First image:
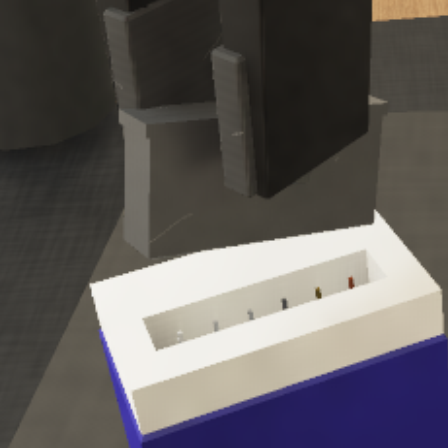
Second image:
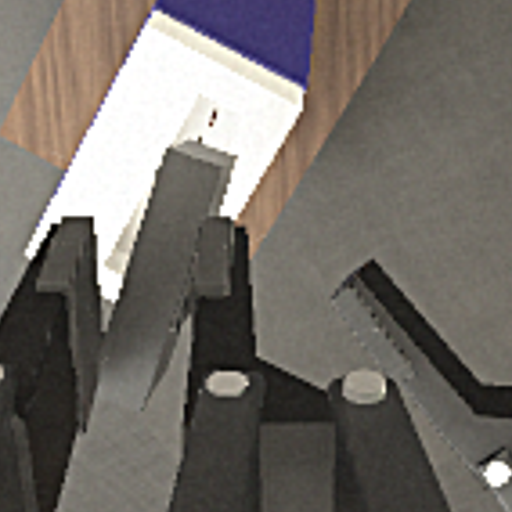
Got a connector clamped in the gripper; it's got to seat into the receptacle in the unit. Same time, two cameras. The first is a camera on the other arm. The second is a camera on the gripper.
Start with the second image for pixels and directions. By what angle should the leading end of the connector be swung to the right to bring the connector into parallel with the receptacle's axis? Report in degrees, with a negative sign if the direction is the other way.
-8
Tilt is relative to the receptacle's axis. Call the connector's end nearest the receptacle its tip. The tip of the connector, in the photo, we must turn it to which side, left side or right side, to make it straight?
left
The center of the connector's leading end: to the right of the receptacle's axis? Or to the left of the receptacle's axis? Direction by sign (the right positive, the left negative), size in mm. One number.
+4.2
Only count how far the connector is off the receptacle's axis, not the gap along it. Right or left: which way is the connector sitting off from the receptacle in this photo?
right
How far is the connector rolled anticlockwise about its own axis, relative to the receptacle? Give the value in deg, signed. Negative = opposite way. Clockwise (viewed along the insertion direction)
+12
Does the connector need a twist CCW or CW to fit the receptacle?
It needs a 12° twist CW.
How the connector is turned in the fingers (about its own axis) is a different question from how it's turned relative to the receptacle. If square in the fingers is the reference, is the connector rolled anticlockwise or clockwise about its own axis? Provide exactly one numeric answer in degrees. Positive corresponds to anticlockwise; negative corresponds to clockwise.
-18
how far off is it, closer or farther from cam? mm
farther, 2.2 mm
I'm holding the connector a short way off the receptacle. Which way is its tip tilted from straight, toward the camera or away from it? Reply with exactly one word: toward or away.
away
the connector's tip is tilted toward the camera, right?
no
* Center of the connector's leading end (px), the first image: (254, 233)
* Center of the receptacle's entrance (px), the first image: (265, 297)
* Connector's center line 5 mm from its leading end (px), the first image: (255, 202)
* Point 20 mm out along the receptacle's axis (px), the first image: (249, 196)
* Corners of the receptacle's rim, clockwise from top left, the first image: (141, 318), (365, 248), (387, 277), (155, 351)
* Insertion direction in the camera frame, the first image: [0.09, 0.83, 0.55]
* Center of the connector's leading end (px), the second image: (178, 257)
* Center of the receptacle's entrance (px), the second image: (171, 195)
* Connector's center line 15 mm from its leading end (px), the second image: (159, 276)
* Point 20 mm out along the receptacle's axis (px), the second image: (153, 249)
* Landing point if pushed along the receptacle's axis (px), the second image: (190, 213)
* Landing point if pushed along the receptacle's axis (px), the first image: (267, 315)
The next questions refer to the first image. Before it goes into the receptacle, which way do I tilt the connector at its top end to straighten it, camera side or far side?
Camera side
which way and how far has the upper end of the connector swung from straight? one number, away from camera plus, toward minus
+14°
